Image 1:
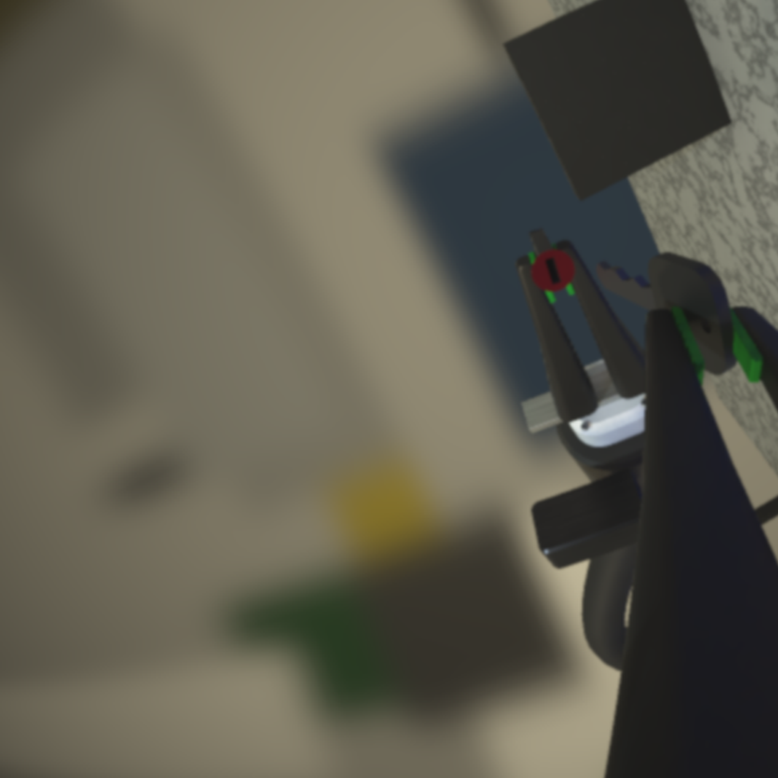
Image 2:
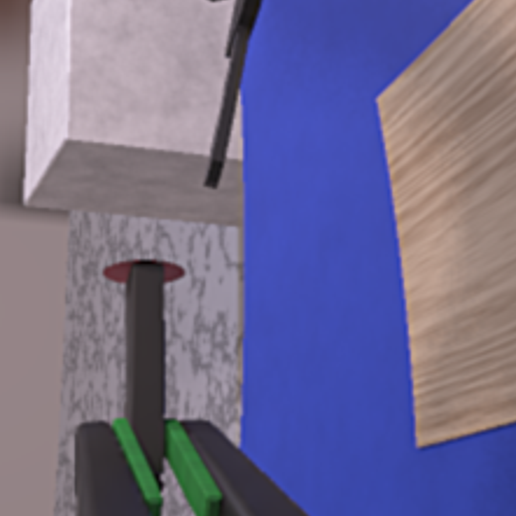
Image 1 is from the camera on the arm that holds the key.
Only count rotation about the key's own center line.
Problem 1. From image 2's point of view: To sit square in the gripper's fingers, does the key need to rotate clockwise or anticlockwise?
anticlockwise
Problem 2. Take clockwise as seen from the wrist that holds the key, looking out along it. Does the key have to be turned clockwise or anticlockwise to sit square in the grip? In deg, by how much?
16 deg clockwise
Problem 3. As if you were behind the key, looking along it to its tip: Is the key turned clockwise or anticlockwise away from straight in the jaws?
anticlockwise
